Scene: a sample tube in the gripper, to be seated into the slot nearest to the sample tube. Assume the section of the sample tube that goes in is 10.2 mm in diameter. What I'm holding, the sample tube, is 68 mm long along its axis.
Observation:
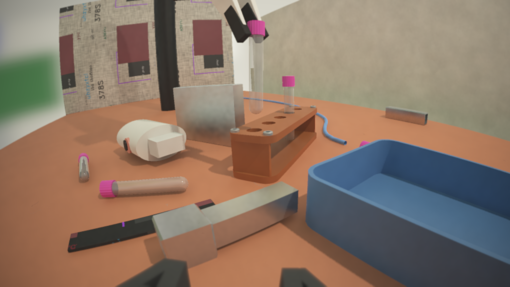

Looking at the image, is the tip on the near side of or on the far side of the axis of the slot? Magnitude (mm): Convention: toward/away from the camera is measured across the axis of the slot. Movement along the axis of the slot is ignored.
Unclear from this view: probably between 3 mm to the near side and 11 mm to the far side. A closer look or another angle would help.

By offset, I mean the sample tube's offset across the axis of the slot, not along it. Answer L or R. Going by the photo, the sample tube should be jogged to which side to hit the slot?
L

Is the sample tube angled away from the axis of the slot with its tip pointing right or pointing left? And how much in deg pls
Left, 3 degrees

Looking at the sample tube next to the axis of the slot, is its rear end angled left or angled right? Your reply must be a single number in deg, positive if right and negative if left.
3
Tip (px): (255, 113)
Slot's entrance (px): (254, 130)
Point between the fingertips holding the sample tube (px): (253, 39)
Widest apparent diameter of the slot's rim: 16 px
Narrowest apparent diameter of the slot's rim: 4 px
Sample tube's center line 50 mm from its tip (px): (256, 45)
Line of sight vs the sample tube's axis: 83 degrees

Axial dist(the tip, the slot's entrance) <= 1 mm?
No
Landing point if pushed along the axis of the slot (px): (256, 129)
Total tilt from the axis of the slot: 4 degrees
